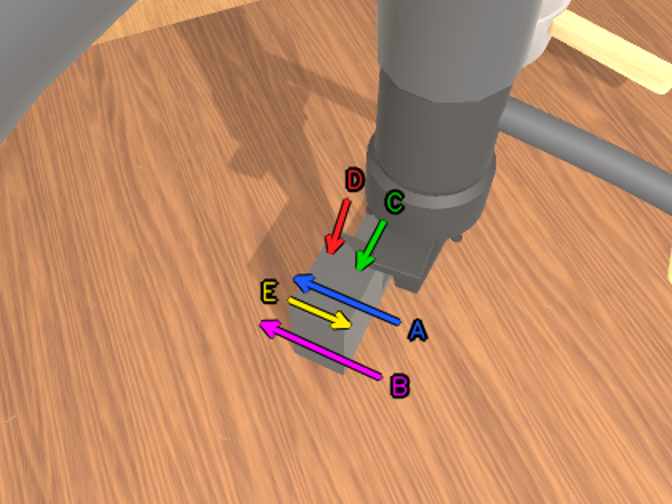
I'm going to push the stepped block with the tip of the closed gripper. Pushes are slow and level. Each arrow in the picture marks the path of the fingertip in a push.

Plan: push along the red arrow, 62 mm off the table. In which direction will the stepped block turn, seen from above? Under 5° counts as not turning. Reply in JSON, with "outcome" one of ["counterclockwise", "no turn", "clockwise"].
{"outcome": "counterclockwise"}
